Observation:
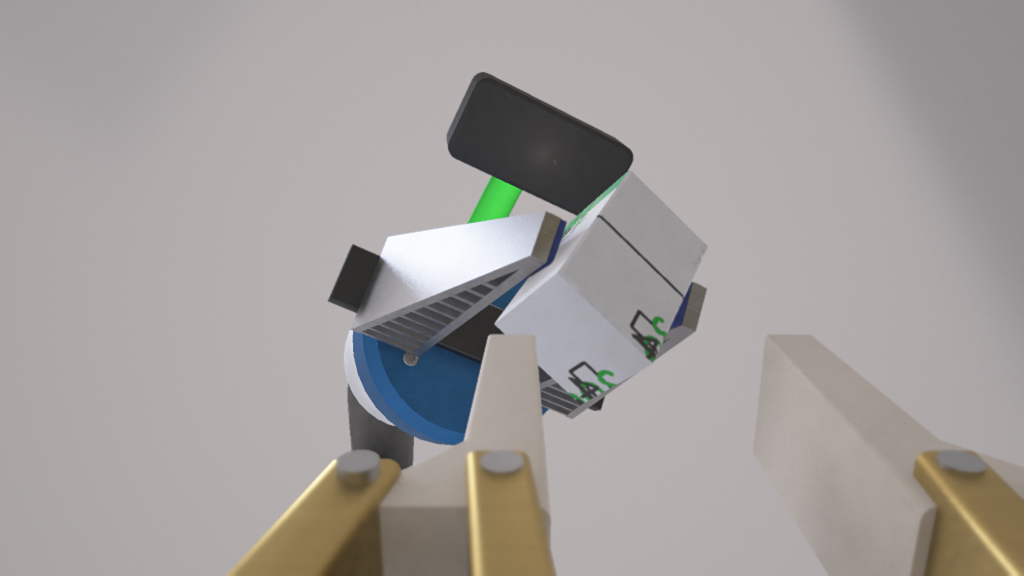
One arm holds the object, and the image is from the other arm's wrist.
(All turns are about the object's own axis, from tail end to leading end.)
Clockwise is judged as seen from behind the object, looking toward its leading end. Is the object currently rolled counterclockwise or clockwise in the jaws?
counterclockwise
